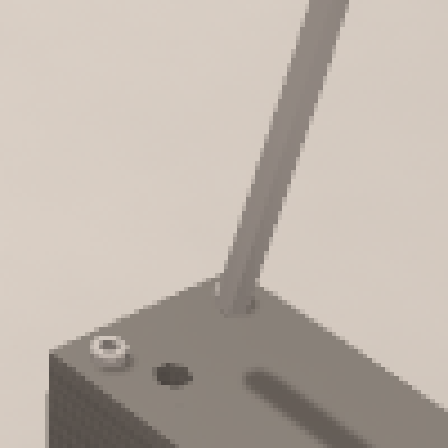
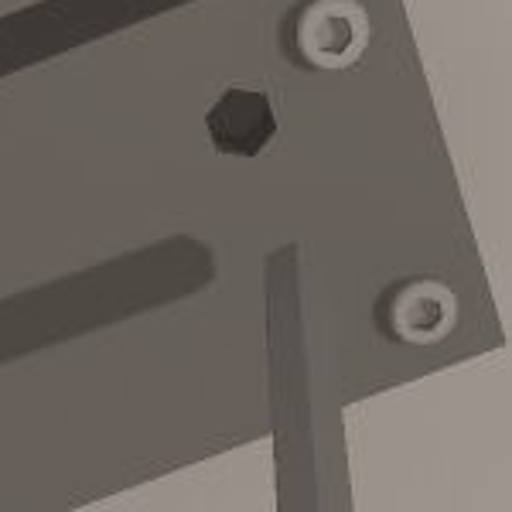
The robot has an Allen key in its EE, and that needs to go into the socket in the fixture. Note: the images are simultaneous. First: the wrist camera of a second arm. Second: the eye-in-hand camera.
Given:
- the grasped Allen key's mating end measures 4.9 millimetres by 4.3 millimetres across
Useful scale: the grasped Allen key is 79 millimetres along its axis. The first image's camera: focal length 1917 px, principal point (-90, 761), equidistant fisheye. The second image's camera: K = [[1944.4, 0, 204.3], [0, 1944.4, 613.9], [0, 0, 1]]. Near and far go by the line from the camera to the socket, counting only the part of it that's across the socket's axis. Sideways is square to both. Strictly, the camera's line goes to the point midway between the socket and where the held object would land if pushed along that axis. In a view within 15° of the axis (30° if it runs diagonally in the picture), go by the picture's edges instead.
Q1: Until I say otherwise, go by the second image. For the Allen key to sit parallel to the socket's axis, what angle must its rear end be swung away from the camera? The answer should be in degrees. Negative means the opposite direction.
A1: -5
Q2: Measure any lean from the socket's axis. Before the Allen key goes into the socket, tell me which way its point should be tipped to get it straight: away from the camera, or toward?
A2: Away
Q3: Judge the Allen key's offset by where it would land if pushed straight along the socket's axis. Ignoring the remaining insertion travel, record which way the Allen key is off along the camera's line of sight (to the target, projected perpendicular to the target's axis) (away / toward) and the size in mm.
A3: Away, 9.3 mm
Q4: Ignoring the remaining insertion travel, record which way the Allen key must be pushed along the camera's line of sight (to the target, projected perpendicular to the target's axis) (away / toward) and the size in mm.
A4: Toward, 9.3 mm
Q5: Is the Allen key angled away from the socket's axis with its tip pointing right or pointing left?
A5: Right
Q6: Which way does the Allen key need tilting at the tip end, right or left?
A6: Left
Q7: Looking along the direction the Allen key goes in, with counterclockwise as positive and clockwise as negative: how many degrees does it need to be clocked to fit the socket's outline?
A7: 20°
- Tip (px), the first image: (230, 306)
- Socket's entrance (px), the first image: (172, 375)
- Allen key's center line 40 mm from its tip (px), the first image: (315, 46)
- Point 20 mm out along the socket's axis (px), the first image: (183, 246)
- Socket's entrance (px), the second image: (241, 123)
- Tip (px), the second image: (294, 269)
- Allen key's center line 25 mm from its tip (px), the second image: (309, 453)
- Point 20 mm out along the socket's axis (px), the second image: (280, 201)
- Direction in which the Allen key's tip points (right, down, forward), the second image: [0.00, -0.60, 0.80]
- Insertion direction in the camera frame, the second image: [-0.11, -0.47, 0.88]
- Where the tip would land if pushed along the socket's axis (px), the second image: (280, 239)
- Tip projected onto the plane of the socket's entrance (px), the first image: (226, 351)
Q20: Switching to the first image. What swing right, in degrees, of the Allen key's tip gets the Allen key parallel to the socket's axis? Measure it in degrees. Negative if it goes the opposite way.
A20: 10
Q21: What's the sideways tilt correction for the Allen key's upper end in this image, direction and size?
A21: Left, 10°
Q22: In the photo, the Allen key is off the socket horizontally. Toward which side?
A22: The right side
